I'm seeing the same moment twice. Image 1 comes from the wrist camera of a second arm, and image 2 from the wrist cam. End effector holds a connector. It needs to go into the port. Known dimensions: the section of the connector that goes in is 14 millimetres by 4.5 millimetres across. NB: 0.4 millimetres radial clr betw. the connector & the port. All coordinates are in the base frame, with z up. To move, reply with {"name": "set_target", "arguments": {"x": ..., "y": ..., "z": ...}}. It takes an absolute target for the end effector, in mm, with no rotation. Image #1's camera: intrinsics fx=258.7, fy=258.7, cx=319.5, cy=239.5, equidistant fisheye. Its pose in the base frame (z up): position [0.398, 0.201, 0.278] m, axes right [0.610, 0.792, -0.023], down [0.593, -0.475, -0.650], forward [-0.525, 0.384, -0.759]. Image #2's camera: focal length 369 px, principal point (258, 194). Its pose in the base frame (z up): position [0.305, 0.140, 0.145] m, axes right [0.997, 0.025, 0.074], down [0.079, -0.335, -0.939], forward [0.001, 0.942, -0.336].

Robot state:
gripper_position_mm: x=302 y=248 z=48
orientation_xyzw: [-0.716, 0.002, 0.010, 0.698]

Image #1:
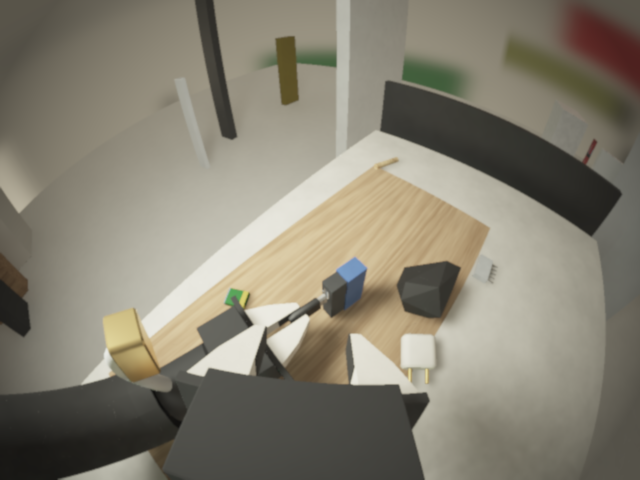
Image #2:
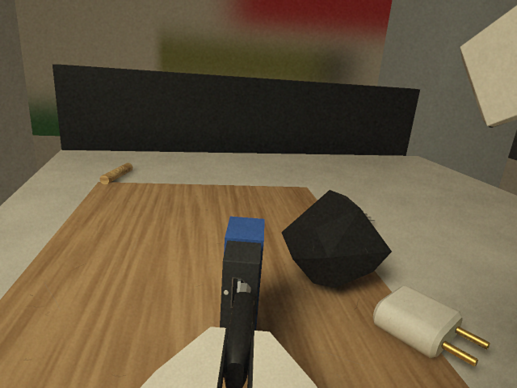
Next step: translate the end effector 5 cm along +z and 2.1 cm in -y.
{"name": "set_target", "arguments": {"x": 302, "y": 227, "z": 98}}
